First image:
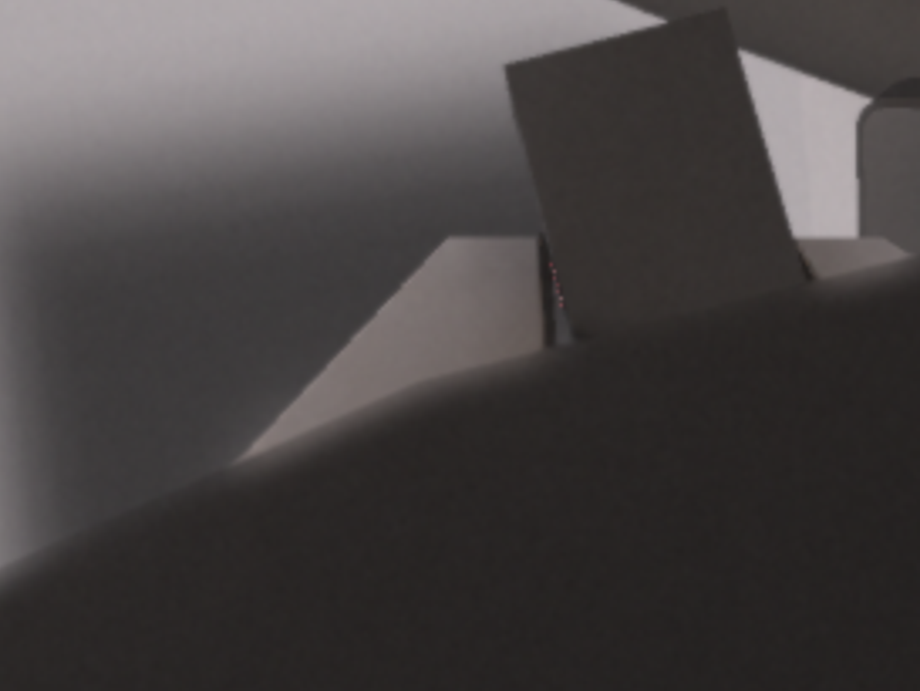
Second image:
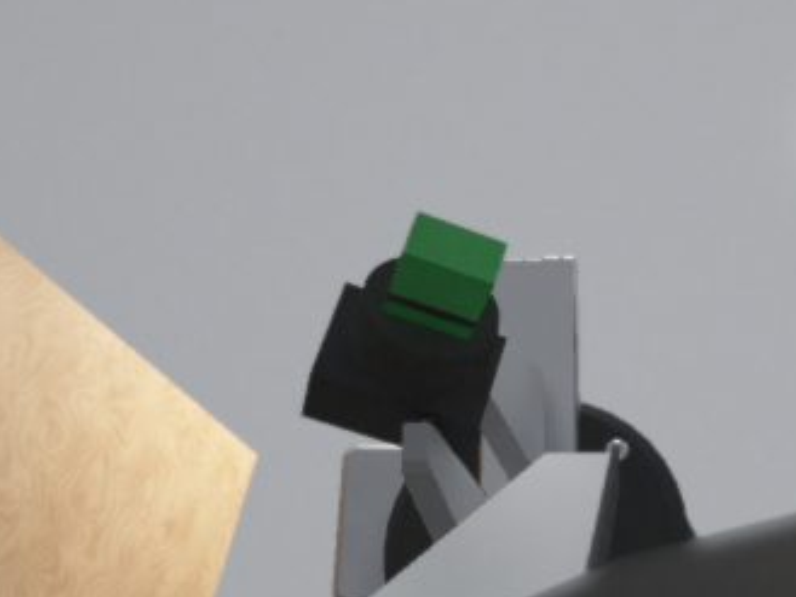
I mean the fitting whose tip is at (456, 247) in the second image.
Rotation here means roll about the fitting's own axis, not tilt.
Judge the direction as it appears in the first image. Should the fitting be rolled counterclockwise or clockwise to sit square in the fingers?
Clockwise
